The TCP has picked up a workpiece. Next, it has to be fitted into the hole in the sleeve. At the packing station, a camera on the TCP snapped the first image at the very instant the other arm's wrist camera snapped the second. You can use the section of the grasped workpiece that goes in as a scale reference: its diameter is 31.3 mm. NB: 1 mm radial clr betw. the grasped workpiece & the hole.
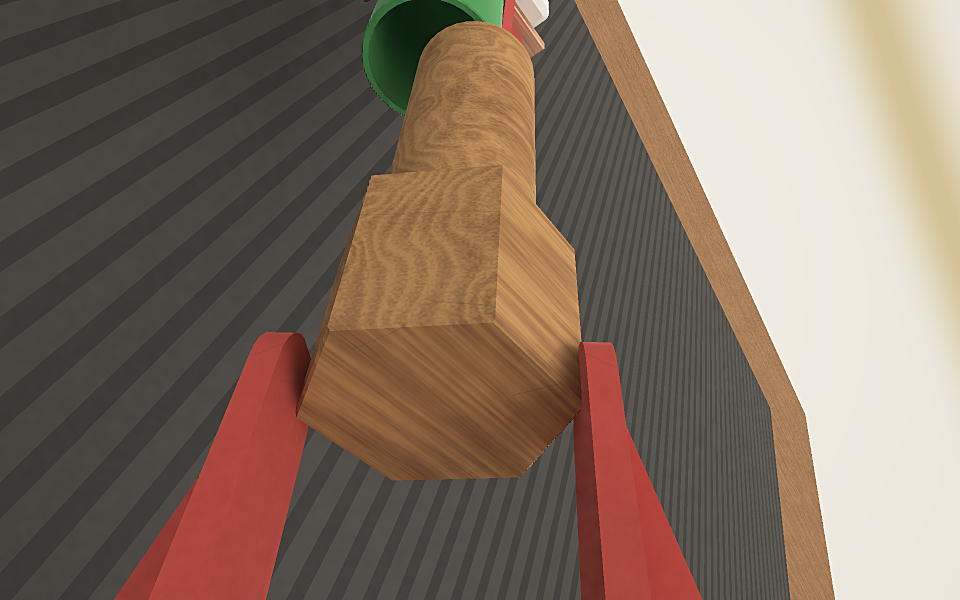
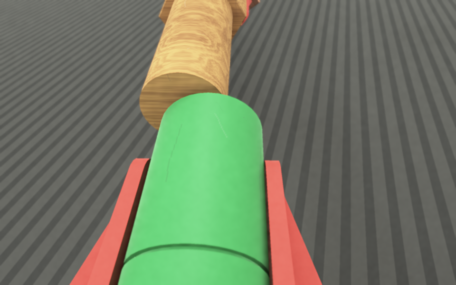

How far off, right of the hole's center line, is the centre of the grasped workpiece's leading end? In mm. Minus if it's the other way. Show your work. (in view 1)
Tip at [475, 79], hole at [430, 62]
Gap along the axis ≈ 3.4 mm
Pushed straight in, it lands at [476, 73]
Its miss has a component of 47.5 px right
Scale that way ≈ 3.74 px/mm
Offset = 47.5 / 3.74 = 12.7 mm
Final answer: 12.7
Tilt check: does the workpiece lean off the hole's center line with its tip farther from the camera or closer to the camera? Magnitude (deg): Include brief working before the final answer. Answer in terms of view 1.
If it were straight, the workpiece would be seen about 27° from end-on
It's seen about 27° from end-on
Its tail end leans 27 - 27 = 0°
Final answer: 0°
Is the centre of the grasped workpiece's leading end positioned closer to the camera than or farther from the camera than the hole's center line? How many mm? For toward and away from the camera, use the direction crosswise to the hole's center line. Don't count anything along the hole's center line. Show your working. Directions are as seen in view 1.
View 1: tip at [475, 79], hole at [430, 62]
View 2: tip at [183, 109], hole at [211, 132]
Let g be the gap along the axis, d the offset away from view 1's camera, and s the offset to the right in view 1
s ≈ 12.7 mm
In view 1 it looks 1.2 mm out along the axis: 0.44 g + 0.9 d - 0.07 s = 1.2
In view 2 it looks 7.1 mm out along the axis: 0.71 g - 0.58 d + 0.39 s = 7.1
Solving: g = 3.5 mm, d = 0.6 mm
Final answer: Farther, 0.6 mm
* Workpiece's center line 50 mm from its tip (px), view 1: [462, 189]
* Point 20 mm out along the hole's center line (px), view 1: [421, 98]
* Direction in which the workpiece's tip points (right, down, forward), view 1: [0.05, -0.70, 0.72]
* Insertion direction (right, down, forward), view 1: [0.05, -0.70, 0.72]
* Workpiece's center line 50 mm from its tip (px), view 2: [197, 38]
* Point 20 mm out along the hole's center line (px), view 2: [215, 97]
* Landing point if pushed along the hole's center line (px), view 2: [182, 115]
